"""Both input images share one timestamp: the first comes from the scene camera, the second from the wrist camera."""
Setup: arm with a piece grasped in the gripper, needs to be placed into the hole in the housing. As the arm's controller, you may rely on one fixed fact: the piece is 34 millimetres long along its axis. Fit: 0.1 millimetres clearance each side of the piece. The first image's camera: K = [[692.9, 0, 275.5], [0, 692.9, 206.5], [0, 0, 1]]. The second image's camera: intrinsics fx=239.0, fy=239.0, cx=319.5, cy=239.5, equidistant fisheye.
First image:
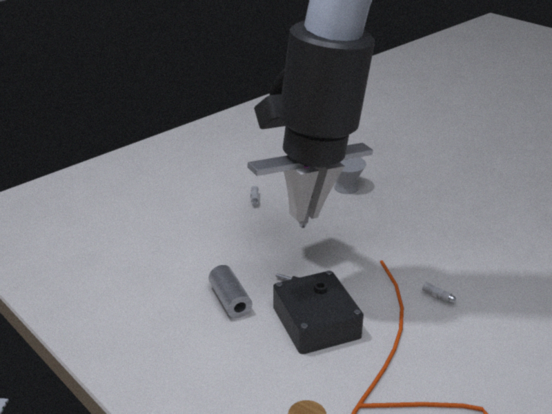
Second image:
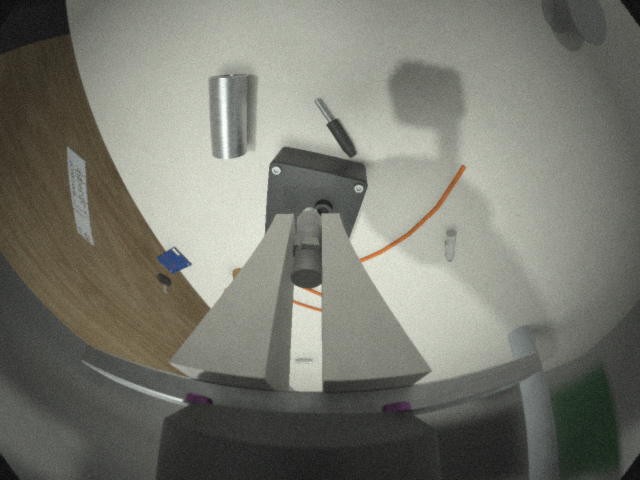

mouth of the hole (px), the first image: (320, 285)
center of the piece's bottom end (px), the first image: (302, 226)
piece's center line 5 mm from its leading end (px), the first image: (303, 222)
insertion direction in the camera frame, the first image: [0.00, 0.85, 0.53]
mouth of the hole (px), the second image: (322, 212)
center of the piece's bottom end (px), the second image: (310, 212)
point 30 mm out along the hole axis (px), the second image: (316, 243)
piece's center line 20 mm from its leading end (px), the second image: (308, 247)
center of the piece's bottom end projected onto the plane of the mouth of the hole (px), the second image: (322, 165)
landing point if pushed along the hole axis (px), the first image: (301, 267)

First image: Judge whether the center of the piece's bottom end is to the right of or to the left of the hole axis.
left

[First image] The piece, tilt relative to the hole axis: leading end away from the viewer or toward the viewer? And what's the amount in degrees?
Hard to tell from this view: somewhere between 15° toward and 16° away. I'd look again from closer, or from another side.

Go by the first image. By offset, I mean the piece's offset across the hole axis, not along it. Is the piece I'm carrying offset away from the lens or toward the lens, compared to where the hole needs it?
It's offset away from the lens.

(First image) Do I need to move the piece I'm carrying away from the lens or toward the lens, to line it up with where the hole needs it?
I need to move it toward the lens.

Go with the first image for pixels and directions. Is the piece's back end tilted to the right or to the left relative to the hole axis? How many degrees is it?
Unclear from this view: somewhere between 15° left and 13° right. I'd look again from closer, or from another side.

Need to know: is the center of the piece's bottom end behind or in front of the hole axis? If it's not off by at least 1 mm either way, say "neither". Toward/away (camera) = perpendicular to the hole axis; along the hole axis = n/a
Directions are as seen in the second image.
in front

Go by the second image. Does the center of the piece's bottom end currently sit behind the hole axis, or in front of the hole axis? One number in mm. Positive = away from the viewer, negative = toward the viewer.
-32.0
